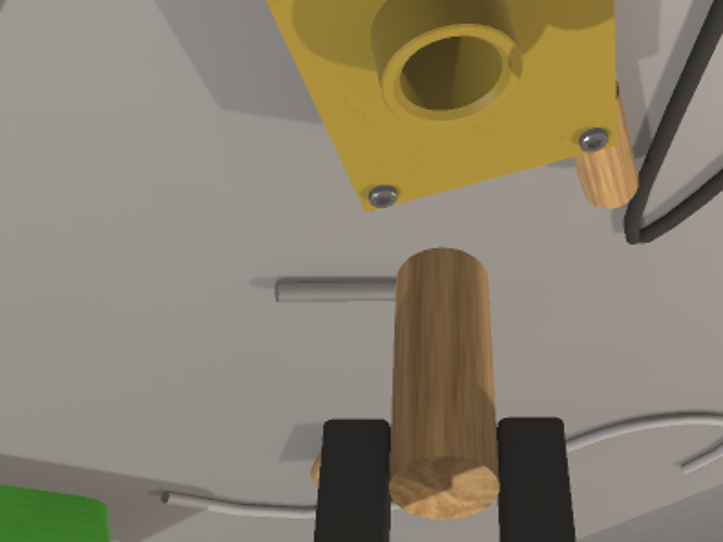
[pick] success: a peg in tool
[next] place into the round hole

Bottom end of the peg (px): (442, 283)
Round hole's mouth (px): (452, 80)
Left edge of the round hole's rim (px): (401, 93)
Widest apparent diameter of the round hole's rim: 105 px
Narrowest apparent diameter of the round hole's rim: 71 px
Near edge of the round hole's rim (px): (445, 43)
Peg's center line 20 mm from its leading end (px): (443, 375)
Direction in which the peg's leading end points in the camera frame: [-0.01, -0.78, 0.62]
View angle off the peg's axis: 43°
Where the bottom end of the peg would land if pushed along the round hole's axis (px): (397, 77)
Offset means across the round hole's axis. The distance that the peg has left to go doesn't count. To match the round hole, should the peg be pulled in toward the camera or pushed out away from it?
Pushed out
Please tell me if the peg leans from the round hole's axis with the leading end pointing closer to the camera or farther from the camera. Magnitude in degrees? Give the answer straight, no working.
19° farther
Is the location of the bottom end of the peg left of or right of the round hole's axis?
Left
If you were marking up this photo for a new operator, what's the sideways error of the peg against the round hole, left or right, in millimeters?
Left, 9.4 mm
